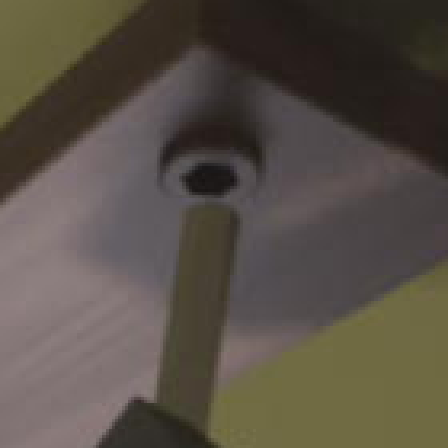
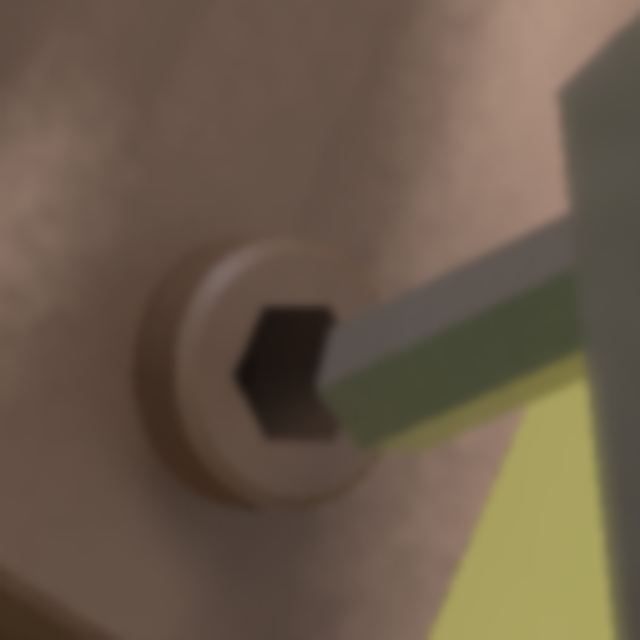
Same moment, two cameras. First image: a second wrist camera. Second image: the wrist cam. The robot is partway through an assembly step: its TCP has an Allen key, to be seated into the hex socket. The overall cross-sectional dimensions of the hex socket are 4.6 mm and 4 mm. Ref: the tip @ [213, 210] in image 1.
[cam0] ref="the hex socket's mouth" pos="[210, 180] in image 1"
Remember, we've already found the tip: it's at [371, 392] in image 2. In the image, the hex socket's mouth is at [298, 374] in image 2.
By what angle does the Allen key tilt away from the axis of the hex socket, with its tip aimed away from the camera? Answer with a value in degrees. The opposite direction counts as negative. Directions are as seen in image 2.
-1

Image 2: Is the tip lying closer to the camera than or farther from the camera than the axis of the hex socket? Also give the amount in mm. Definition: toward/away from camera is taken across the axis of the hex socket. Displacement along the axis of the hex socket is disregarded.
0 mm

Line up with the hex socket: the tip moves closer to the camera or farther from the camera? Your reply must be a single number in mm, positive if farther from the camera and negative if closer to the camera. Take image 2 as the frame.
0

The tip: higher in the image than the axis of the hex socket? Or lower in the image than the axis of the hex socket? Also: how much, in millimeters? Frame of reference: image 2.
0 mm
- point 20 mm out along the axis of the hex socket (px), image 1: [199, 381]
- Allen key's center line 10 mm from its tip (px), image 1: [194, 328]
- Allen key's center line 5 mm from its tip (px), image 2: [486, 338]
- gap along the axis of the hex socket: 4 mm
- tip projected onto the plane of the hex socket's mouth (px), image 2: [290, 390]
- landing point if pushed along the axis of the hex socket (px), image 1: [215, 177]

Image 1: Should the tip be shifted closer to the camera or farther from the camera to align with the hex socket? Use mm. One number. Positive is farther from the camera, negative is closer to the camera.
0
